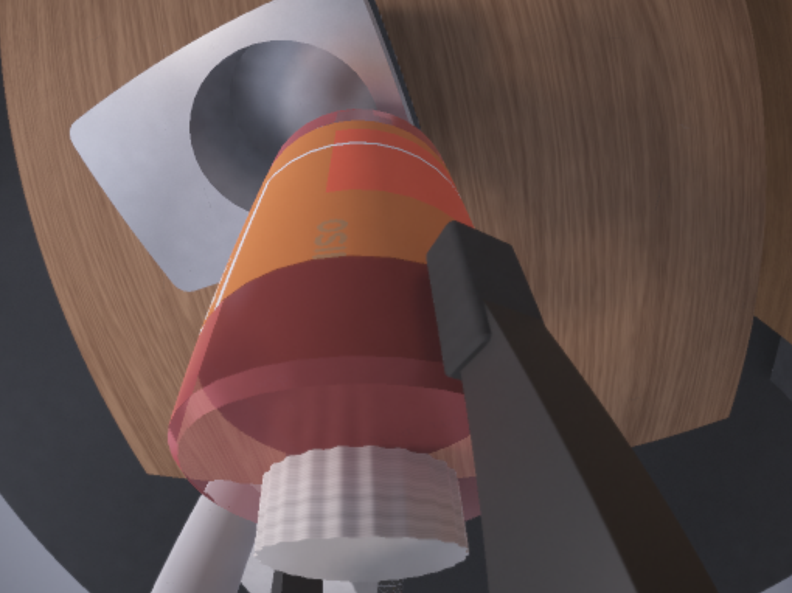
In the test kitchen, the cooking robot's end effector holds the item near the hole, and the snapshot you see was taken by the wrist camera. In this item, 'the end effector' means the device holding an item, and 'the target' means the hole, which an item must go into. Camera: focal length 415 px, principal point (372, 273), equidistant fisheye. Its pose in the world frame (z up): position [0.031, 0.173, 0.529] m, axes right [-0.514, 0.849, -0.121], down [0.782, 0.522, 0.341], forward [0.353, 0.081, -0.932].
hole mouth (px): (281, 137)
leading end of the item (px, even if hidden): (358, 194)
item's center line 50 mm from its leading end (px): (358, 292)
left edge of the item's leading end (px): (276, 175)
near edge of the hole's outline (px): (302, 42)
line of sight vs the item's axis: 26 degrees
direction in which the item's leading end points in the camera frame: [-0.03, -0.60, 0.80]
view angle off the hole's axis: 24 degrees
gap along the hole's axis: 11.1 mm
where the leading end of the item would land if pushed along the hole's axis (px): (359, 179)
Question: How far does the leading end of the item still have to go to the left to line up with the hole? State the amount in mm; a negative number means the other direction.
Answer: 29.8
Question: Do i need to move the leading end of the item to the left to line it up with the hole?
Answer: yes
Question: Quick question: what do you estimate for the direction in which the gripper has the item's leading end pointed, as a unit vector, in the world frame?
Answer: [-0.18, -0.28, -0.94]
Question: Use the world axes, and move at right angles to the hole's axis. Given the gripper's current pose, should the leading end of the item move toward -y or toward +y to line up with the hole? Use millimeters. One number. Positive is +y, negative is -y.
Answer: -29.7
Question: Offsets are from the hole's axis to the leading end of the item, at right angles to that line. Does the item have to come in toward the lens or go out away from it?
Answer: in
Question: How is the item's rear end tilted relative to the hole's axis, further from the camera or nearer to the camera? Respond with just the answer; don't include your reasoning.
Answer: nearer
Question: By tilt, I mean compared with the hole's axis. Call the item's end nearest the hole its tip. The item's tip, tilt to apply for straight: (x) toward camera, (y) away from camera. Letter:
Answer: x
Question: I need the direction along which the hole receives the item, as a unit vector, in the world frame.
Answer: [-0.23, -0.28, -0.93]
